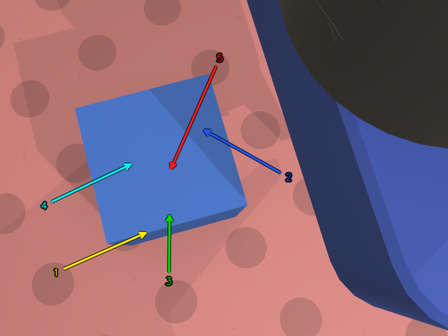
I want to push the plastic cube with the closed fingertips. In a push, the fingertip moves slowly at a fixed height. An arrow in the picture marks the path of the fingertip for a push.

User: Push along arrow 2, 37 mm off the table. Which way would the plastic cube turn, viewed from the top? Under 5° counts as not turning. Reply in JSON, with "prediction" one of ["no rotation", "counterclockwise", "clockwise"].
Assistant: {"prediction": "counterclockwise"}
